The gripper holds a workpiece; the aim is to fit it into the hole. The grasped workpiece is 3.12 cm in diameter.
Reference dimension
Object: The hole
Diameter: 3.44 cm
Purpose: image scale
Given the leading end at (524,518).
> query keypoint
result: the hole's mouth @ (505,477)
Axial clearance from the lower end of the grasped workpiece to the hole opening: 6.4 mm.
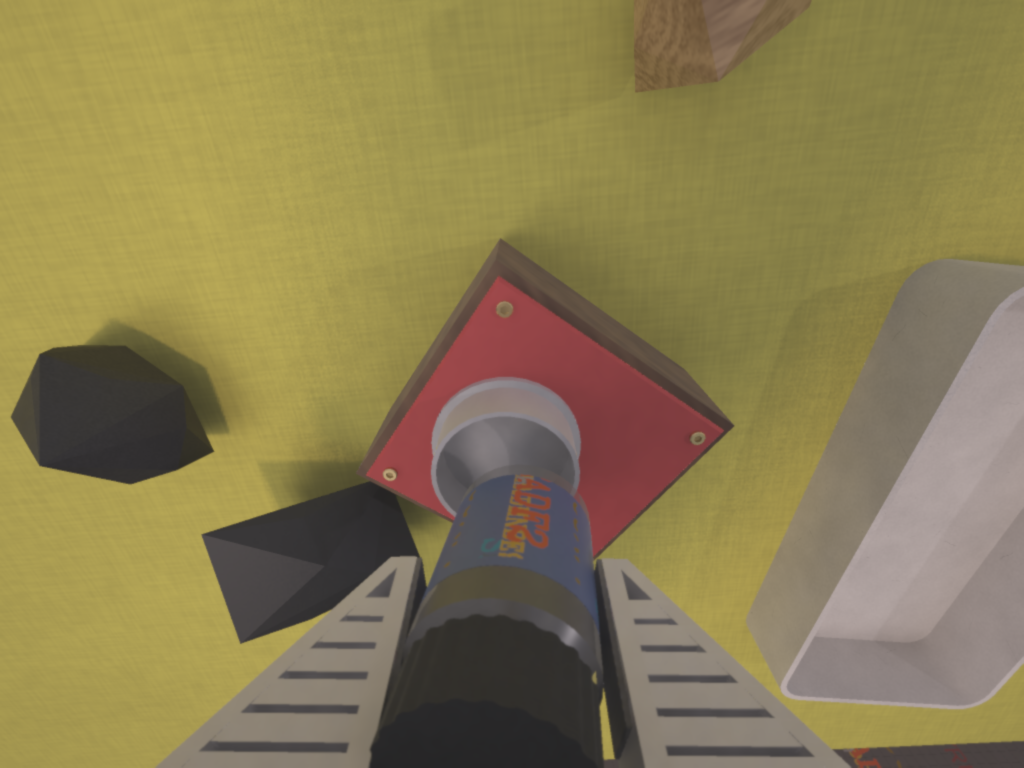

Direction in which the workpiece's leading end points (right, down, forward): [0.11, -0.31, 0.94]
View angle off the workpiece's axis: 35.2°
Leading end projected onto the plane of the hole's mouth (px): (523,500)

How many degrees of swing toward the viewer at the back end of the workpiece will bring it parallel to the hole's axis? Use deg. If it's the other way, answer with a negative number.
-7.2

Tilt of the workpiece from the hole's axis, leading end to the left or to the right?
Right

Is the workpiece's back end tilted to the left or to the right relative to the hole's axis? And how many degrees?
6.4° left

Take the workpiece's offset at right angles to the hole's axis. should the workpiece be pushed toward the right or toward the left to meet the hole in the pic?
toward the left

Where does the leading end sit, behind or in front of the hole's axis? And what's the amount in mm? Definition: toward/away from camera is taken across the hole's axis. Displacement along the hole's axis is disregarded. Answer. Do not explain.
7.4 mm behind
